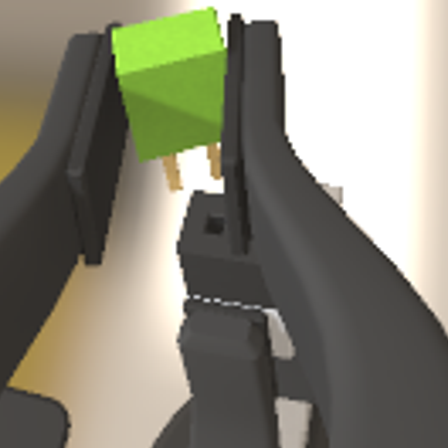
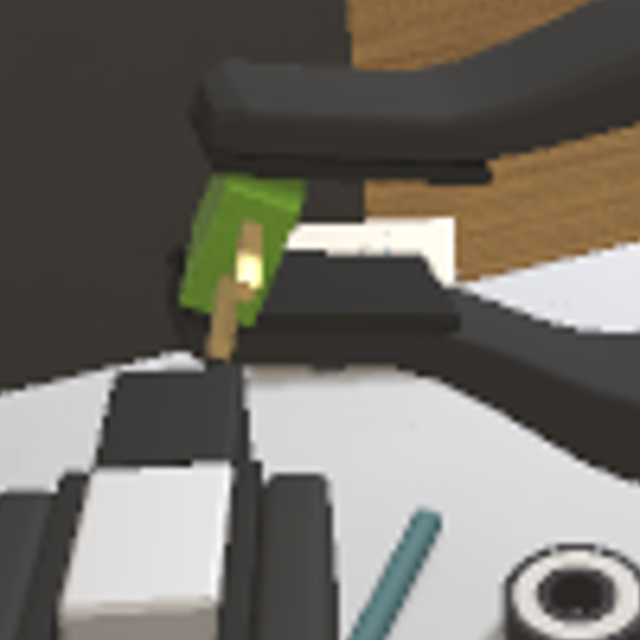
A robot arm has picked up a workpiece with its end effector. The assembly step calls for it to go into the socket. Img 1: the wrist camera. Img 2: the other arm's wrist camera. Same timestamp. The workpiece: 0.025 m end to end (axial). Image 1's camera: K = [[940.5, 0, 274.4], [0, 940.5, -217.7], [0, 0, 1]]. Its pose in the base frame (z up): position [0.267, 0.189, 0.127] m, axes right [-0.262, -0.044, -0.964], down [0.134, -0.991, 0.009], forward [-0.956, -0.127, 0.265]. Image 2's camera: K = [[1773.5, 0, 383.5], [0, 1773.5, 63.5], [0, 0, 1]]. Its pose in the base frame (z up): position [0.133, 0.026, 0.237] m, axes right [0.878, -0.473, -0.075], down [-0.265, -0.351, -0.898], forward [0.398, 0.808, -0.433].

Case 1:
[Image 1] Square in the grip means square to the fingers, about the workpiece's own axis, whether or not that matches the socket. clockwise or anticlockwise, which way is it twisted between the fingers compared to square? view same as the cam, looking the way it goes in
anticlockwise
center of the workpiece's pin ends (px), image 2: x=232, y=320
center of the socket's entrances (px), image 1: x=234, y=226
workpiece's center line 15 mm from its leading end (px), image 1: x=180, y=99
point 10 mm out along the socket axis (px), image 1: x=226, y=181
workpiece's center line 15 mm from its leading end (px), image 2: x=243, y=229
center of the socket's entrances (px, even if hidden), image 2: x=187, y=458

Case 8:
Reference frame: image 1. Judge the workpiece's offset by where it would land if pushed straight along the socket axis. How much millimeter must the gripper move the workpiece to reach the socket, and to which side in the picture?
3.5 mm to the right

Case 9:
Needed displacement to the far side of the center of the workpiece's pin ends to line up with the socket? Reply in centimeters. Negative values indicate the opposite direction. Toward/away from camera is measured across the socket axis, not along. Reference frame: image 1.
0.10

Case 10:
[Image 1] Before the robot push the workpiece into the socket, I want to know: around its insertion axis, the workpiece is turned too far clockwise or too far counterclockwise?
Too far counterclockwise

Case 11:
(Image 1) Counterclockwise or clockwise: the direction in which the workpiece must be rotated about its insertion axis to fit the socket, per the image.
clockwise
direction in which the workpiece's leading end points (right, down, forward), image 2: [0.02, 0.35, -0.94]
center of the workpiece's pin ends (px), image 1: x=196, y=179
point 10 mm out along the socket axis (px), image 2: x=199, y=379
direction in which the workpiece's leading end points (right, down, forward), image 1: [0.07, 0.82, 0.56]
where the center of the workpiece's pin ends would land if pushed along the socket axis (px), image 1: x=209, y=241
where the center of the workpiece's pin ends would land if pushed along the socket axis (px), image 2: x=220, y=420
